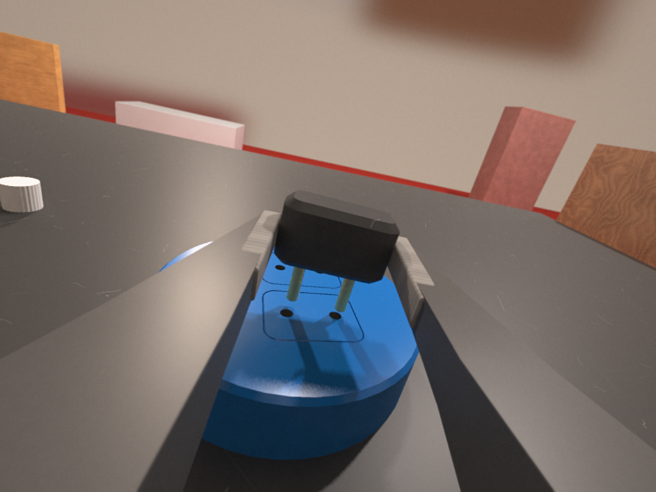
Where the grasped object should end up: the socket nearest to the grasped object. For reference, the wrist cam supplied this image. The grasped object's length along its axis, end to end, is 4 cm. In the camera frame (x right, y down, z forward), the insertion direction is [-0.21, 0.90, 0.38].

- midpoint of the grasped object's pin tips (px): (315, 304)
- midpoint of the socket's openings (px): (311, 314)
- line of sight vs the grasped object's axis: 56.7 deg
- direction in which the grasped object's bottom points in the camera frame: [-0.26, 0.89, 0.38]
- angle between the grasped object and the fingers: 90.4 deg
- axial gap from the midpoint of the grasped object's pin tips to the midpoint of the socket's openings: 3 mm
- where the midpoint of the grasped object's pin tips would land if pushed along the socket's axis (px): (314, 310)
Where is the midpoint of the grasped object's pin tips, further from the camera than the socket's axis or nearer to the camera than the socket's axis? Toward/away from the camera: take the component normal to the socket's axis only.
further
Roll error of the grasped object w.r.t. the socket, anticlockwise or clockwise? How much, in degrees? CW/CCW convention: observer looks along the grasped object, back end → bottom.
12.0 deg clockwise
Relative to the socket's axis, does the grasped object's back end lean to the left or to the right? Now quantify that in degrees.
2.4 deg right
